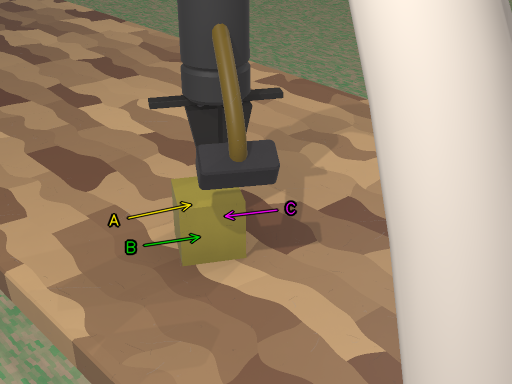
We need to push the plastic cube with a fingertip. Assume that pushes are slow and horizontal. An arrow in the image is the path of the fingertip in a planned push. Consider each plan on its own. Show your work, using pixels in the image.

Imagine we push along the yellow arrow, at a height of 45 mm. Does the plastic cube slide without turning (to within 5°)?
Center of mass: (208, 218)
Path: (128, 218) to (190, 205)
Looking along the push, its line passes 1 mm right of the center of mass.
That leaves almost no lever to turn it.
Answer: Yes.

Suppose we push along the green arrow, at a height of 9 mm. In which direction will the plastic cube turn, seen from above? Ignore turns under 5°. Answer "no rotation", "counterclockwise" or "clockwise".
Center of mass: (208, 218)
Path: (144, 245) to (198, 237)
The line of the push goes through the center of mass.
That leaves almost no lever to turn it.
Answer: no rotation
